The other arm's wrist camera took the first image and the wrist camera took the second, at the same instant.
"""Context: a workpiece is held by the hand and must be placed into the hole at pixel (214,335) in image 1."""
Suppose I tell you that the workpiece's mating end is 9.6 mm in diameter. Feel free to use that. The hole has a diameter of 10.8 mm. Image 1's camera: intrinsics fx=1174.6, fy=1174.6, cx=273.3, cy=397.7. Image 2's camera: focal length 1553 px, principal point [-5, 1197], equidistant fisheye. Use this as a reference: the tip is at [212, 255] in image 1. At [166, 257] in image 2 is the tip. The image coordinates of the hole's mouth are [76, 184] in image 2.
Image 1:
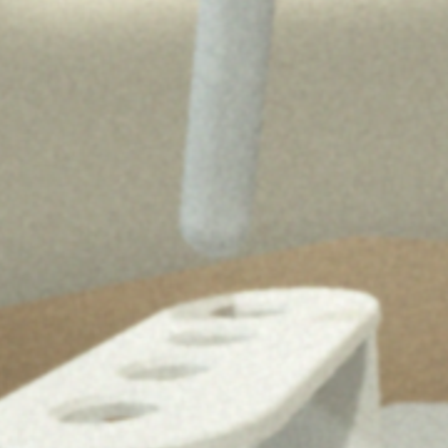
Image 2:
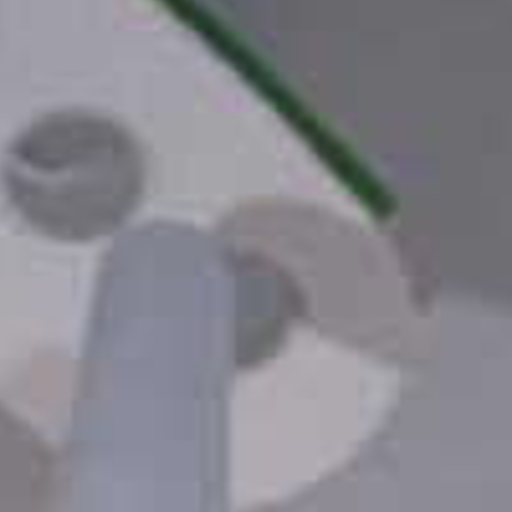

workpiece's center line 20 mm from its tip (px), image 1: [227, 104]
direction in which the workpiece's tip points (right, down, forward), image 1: [-0.11, 0.94, 0.31]
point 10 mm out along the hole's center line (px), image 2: [85, 215]
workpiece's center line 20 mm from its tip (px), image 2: [154, 384]
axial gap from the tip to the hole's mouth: 9.6 mm
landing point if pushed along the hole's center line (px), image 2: [153, 224]
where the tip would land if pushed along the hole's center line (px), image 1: [218, 325]
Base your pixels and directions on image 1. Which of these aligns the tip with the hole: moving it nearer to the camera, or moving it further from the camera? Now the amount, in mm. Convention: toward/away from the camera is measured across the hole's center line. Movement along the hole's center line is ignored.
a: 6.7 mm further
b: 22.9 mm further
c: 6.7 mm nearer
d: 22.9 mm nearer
c
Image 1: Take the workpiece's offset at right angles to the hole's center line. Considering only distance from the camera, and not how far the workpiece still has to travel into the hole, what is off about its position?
It is too far from the camera
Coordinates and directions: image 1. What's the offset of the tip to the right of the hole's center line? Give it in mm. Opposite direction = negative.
0.7
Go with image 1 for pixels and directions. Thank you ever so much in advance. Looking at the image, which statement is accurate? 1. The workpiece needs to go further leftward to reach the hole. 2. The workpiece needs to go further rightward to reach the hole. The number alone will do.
1
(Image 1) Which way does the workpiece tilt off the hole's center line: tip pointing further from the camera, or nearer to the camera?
further
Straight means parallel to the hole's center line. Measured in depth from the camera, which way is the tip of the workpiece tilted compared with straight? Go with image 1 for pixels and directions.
Away from the camera
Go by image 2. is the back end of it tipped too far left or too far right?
left
